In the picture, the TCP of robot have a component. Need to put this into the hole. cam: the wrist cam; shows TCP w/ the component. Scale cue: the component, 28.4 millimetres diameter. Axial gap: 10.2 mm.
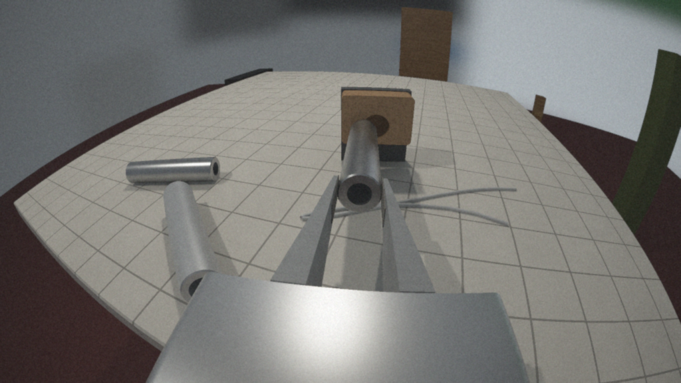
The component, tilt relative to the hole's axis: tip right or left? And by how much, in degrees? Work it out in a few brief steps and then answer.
Tip at (363, 132)
50 mm back along its center line: (362, 148)
If it were straight, that would be at (365, 151)
The difference has a component of 2.4 px left
At about 1.12 px/mm, that's 2.4 / 1.12 = 2.1 mm
Its rear end leans asin(2.1 / 50) = 2° that way, so its tip points right
So: 2° right
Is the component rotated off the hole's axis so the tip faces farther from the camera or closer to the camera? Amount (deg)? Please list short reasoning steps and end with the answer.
If it were straight, the component would be seen about 21° from end-on
It's seen about 17° from end-on
Its rear end leans 21 - 17 = 4° closer to the camera, so its tip points farther from the camera
So: 4° farther
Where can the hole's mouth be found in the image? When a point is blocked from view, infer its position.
(376, 127)
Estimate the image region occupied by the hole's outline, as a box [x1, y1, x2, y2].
[362, 114, 389, 139]
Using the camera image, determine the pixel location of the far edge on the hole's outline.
(378, 139)
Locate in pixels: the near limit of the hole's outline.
(374, 114)
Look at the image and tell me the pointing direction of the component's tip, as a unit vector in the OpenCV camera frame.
[0.09, -0.48, 0.87]
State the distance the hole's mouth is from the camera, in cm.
31.0 cm
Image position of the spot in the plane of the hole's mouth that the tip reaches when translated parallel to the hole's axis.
(362, 129)
